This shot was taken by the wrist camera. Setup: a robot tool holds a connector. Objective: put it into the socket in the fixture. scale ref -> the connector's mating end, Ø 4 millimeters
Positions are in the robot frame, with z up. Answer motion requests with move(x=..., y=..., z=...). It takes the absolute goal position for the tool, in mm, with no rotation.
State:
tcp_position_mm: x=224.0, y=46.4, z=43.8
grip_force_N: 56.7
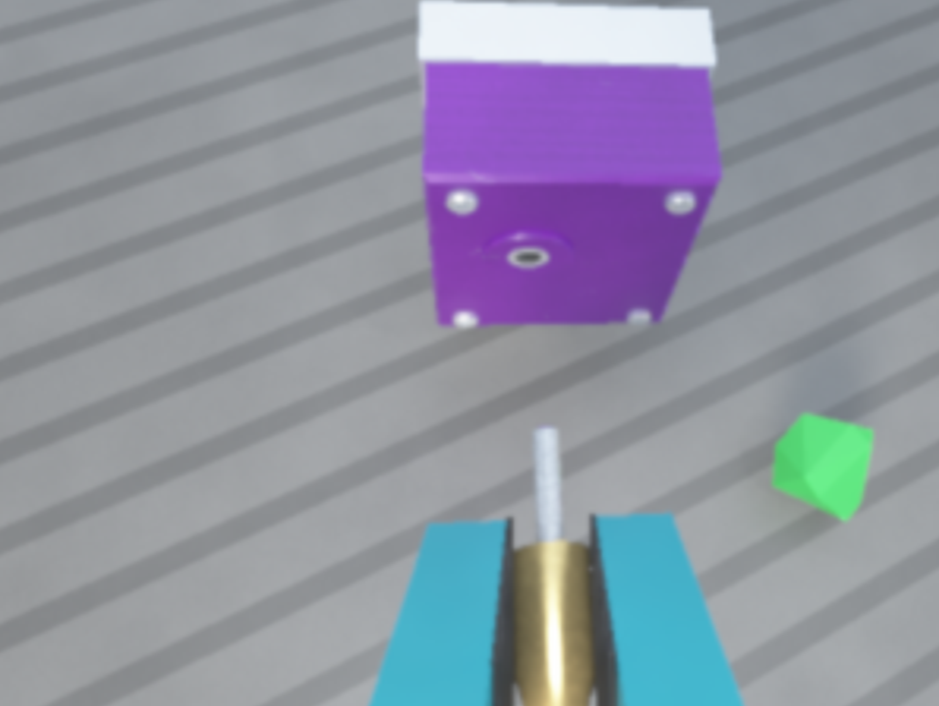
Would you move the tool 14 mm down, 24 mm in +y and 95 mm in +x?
move(x=319.0, y=70.4, z=29.8)
